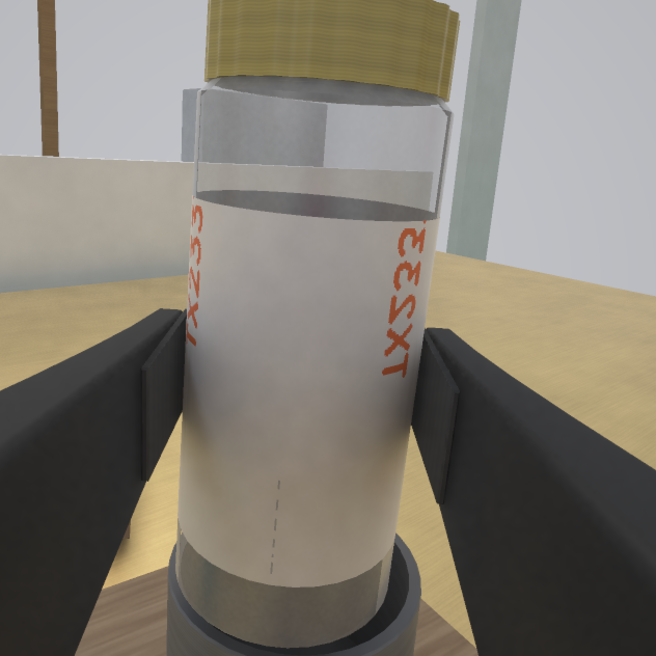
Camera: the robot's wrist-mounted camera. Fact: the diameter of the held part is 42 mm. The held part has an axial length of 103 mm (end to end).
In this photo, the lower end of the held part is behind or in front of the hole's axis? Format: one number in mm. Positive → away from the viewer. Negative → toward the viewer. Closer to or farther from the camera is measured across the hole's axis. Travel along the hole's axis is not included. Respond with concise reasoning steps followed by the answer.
Lower end at [281, 568], hole at [295, 560]
Gap along the axis ≈ 2.1 mm
Pushed straight in, it lands at [281, 578]
Its miss has a component of 18.8 px toward the viewer
Scale that way ≈ 3.4 px/mm
Offset = 18.8 / 3.4 = 5.5 mm
=> -5.5

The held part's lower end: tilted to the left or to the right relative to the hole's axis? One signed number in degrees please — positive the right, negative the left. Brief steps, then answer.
Lower end at [281, 568]
50 mm back along its center line: [303, 330]
If it were straight, that would be at [297, 330]
The difference has a component of 6.1 px to the right
At about 5.52 px/mm, that's 6.1 / 5.52 = 1.1 mm
Its tail end leans asin(1.1 / 50) = 1° that way, so its lower end points to the left
=> -1
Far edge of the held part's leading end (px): [286, 511]
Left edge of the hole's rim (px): [183, 551]
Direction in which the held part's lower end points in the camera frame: [-0.08, 0.97, 0.22]
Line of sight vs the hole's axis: 52 deg
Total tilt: 1 deg
